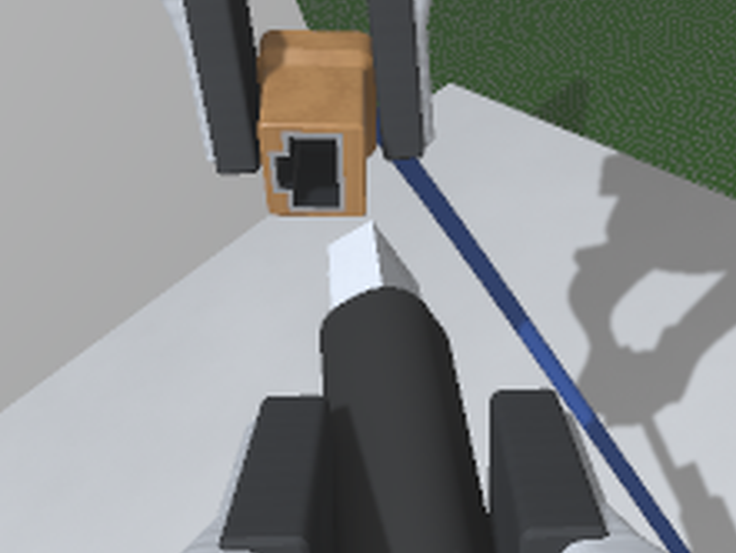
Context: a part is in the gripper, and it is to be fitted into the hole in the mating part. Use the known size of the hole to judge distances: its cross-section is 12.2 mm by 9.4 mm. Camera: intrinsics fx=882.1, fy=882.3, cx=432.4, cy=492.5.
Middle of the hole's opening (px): (314, 173)
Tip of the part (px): (374, 263)
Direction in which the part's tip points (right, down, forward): [-0.13, -0.77, 0.63]
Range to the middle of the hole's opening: 14.5 cm

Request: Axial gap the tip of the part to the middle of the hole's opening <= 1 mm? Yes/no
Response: No
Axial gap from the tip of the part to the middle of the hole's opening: 27 mm
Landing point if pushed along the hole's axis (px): (374, 139)

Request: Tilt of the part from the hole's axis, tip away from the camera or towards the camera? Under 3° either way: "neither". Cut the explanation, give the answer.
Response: Away

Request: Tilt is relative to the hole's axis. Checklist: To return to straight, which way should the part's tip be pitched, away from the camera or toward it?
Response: The tip should be pitched 5° toward the camera.

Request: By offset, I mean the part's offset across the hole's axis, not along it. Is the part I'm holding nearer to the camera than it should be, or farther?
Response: It's nearer than it should be.

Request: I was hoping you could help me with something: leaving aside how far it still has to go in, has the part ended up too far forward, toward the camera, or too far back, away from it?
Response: forward

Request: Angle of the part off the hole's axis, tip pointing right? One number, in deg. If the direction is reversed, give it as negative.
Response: -5

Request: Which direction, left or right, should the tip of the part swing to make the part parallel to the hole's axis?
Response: Right

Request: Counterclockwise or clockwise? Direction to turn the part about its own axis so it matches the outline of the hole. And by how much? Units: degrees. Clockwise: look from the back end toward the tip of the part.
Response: 32° clockwise

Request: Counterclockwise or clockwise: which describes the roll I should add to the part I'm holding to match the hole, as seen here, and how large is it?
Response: Clockwise, 32°.
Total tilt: 7°
